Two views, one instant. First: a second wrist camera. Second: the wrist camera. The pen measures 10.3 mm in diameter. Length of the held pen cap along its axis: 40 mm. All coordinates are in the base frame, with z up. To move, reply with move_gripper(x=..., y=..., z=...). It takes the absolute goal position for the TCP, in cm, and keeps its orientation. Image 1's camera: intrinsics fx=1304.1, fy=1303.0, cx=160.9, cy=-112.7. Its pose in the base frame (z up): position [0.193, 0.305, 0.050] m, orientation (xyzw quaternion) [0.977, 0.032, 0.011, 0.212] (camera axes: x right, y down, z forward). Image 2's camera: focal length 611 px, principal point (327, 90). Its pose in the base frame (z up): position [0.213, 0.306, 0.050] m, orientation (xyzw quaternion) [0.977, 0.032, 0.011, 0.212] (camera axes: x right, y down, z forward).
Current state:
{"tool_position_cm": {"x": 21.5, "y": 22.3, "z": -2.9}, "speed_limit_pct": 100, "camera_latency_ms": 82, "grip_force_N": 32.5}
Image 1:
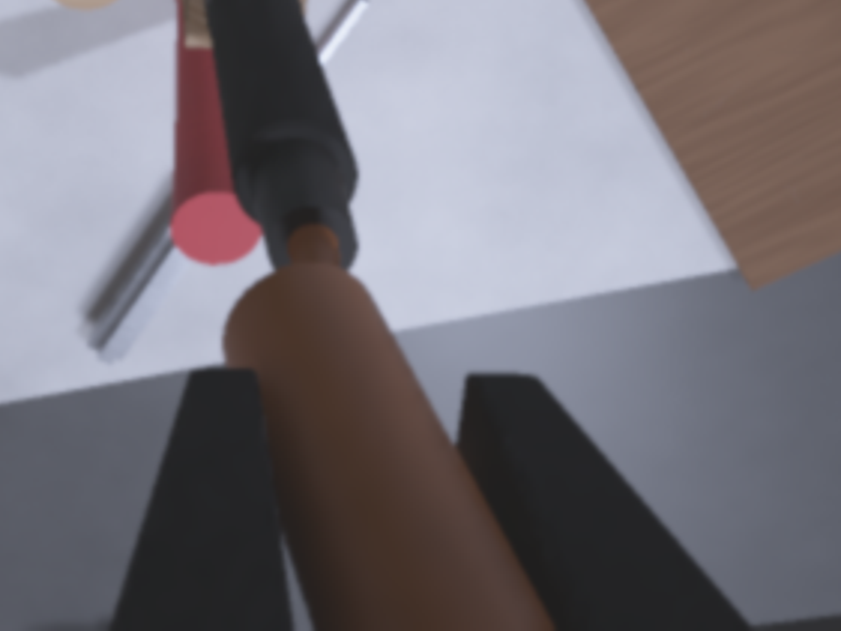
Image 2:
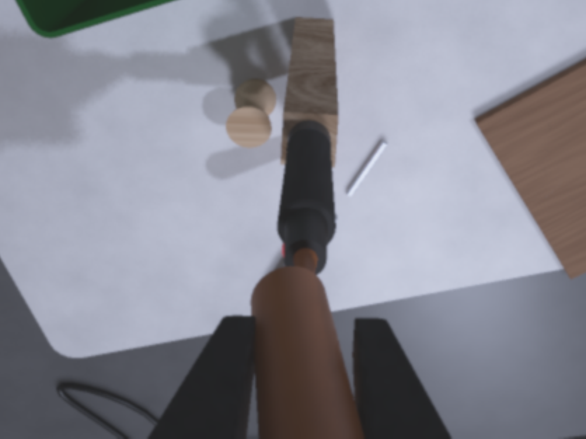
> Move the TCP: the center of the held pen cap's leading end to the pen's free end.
move_gripper(x=21.8, y=22.3, z=-3.4)
